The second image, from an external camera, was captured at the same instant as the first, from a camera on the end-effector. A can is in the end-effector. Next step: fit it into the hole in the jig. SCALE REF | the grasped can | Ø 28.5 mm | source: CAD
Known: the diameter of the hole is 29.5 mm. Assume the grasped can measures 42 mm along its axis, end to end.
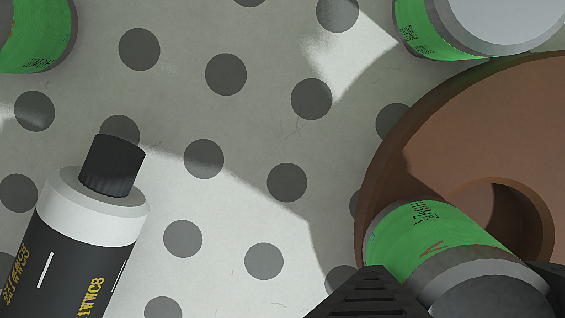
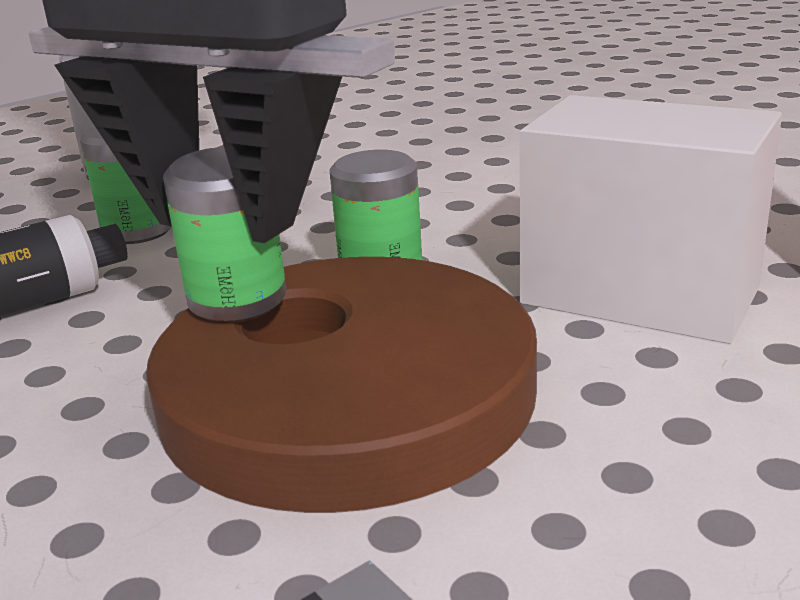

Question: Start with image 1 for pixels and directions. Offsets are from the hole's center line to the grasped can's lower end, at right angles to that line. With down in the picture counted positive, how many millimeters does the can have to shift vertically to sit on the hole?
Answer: -1.3 mm

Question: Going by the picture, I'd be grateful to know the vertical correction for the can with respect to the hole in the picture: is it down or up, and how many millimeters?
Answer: Up, 1.3 mm

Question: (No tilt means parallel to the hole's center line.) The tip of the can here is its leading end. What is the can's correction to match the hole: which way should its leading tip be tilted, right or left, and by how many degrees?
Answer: Right, 2 degrees

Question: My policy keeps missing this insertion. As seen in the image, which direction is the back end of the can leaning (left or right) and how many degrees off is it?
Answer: Right, 2 degrees

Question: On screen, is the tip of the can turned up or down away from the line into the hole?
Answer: up

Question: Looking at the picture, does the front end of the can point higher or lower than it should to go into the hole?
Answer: higher

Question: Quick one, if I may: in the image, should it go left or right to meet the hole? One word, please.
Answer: right
